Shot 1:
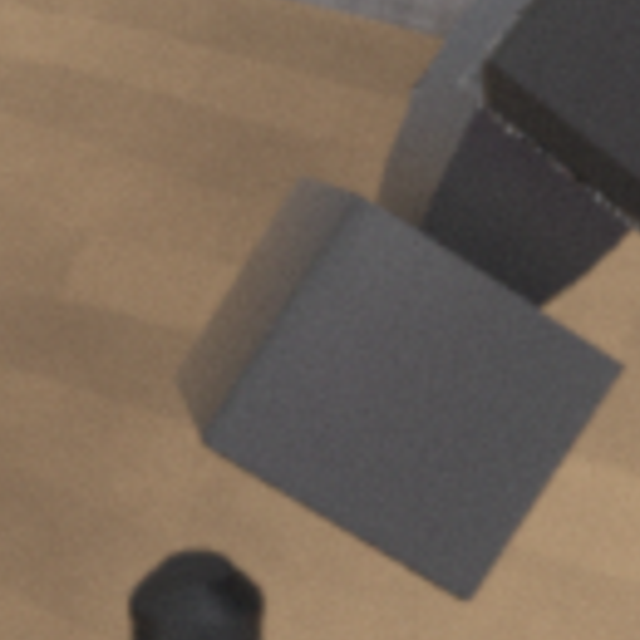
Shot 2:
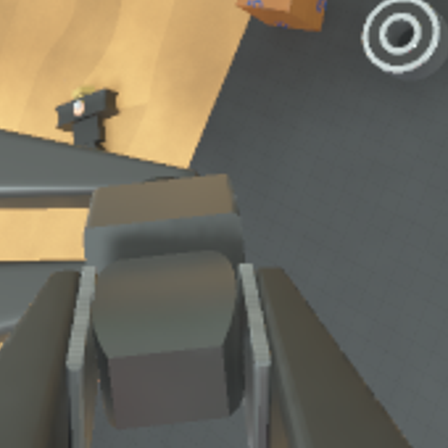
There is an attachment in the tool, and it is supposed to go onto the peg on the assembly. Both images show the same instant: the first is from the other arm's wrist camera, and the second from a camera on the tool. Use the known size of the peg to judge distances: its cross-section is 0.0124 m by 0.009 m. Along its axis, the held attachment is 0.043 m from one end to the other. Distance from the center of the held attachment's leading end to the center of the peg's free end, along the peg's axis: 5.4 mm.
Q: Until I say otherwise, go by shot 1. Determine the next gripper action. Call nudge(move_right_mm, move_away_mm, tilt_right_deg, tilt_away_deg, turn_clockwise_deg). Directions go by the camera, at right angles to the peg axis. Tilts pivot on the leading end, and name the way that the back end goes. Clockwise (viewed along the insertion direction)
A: nudge(-7.3, -1.2, -32, -4, 6)

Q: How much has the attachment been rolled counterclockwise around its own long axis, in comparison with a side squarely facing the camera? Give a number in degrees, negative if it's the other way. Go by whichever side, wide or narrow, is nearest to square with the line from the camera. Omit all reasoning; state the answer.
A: +15.3

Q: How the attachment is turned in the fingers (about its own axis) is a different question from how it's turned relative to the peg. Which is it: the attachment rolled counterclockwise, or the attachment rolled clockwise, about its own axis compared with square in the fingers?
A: counterclockwise
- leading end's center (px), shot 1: [308, 482]
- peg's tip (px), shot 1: [196, 565]
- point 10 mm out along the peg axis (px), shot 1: [196, 415]
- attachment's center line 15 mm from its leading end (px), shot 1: [432, 289]
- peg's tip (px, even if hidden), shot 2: [163, 198]
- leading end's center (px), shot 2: [167, 236]
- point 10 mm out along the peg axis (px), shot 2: [161, 186]
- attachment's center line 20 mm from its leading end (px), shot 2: [168, 293]
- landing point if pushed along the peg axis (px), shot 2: [168, 242]
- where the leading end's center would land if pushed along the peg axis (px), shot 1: [307, 561]

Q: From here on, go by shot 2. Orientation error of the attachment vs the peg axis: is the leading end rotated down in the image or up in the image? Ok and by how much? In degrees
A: 32.1° up

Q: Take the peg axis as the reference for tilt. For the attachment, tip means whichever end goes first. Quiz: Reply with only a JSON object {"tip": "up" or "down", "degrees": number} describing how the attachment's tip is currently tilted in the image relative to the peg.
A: {"tip": "up", "degrees": 32.1}

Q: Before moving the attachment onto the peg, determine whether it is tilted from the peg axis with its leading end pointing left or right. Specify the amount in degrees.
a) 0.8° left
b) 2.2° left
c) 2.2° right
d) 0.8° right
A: b

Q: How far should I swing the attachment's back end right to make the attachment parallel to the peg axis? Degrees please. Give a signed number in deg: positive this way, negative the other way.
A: -2.2
